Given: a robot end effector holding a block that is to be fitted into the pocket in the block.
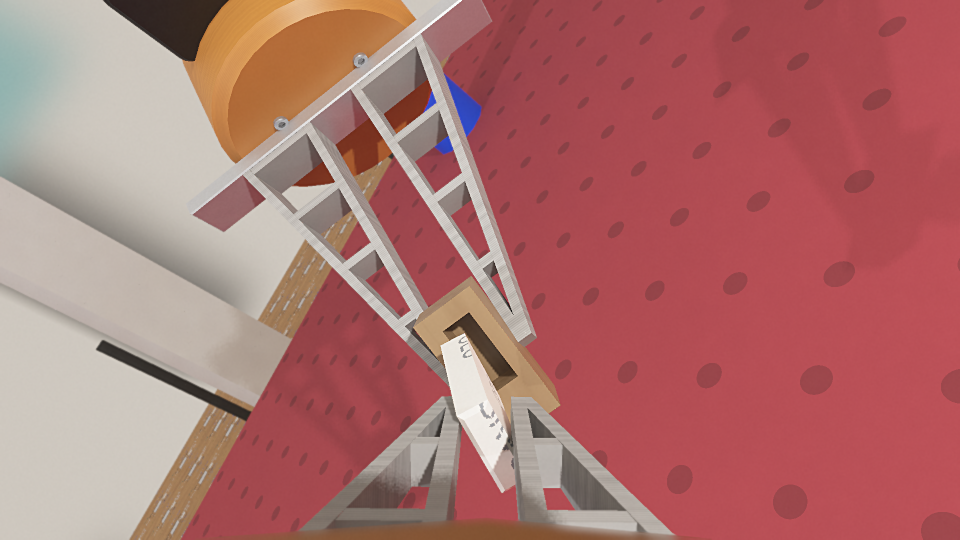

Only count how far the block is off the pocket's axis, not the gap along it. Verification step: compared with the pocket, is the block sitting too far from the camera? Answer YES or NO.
YES
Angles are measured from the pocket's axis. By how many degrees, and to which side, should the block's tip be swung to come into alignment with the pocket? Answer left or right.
9 degrees, right
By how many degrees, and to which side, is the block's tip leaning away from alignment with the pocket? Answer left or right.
9 degrees, left
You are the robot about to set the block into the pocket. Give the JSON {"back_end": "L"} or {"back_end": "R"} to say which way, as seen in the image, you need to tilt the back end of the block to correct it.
{"back_end": "L"}
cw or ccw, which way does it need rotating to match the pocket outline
ccw
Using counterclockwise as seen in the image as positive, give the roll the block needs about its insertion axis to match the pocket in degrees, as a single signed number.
10
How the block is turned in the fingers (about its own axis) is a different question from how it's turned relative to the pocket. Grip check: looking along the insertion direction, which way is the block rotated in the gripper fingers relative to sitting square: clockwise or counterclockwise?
Counterclockwise
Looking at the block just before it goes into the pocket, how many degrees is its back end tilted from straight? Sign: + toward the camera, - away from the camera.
-5°
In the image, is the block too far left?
Yes
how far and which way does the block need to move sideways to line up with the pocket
2.2 mm right
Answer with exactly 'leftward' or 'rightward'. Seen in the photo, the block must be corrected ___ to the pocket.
rightward
